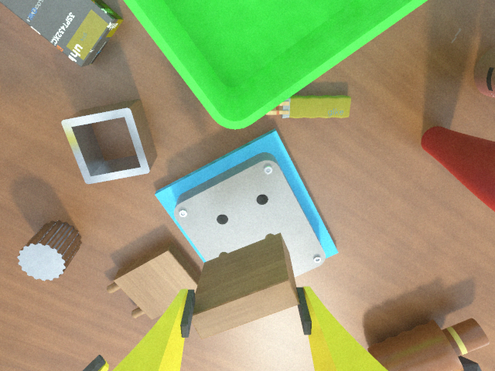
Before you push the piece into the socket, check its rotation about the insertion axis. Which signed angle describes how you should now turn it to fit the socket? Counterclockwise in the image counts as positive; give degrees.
+4°
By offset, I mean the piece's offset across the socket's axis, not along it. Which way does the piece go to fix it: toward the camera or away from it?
Toward the camera, 7.7 mm.
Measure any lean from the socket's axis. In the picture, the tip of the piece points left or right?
right
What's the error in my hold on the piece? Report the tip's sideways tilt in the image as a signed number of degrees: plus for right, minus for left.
4°
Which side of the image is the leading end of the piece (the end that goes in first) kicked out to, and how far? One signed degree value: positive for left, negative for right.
-4°
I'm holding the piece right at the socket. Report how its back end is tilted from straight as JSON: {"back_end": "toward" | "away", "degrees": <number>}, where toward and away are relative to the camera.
{"back_end": "toward", "degrees": 9}
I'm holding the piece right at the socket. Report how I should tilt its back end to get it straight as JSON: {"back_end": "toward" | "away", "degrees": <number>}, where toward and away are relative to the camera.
{"back_end": "away", "degrees": 9}
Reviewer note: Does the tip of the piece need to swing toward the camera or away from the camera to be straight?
The tip needs to swing 9° toward the camera.
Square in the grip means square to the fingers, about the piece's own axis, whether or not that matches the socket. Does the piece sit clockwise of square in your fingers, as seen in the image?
No
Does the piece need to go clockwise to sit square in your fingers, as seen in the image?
Yes
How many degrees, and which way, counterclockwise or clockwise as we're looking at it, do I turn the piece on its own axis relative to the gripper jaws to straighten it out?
23 degrees clockwise
